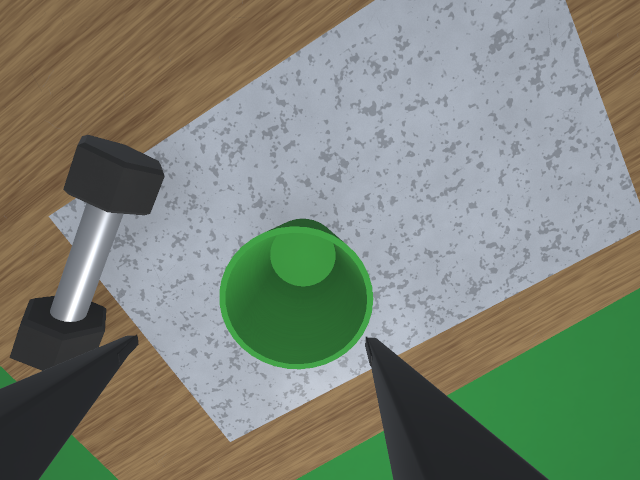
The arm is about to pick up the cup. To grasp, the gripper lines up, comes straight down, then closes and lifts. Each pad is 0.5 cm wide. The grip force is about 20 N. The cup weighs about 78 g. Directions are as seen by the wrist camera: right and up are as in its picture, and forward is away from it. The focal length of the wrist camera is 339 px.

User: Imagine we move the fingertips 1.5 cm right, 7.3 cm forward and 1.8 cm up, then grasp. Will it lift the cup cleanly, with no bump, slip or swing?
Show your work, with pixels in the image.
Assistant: Open fingertips: (220, 279) and (373, 281)
Their height above the table: 6.3 cm
Way in: clear.
The fingers overlap it by 3.2 cm from their tips.
Width at the pads: 8.5 cm
Once gripped, the pads press on it head-on.
Weight: about 78 g
Center of mass: (300, 272), 0.2 cm horizontally from the middle of where it's gripped
The pads can hold that.
Answer: Yes

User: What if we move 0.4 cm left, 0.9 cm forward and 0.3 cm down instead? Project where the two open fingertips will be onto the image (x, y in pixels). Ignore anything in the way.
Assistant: (140, 340) and (355, 342)

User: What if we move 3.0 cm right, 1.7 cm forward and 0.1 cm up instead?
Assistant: (217, 327) and (420, 328)

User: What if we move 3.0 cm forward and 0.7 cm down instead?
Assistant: (168, 335) and (357, 336)
